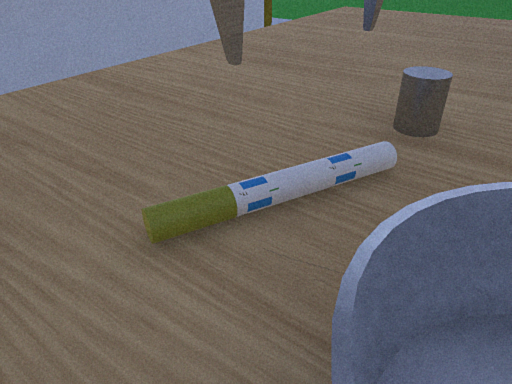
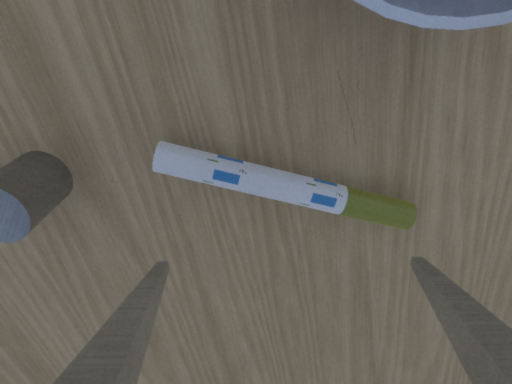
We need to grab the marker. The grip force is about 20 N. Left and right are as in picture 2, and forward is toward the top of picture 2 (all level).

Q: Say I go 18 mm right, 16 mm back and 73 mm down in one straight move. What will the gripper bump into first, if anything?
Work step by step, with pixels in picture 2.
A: Path of the gripper's tip: [289, 262] to [307, 197]
Height above the table: 77 mm to 4 mm
After 67 mm, a finger hits the marker at [383, 204].
Answer: The marker
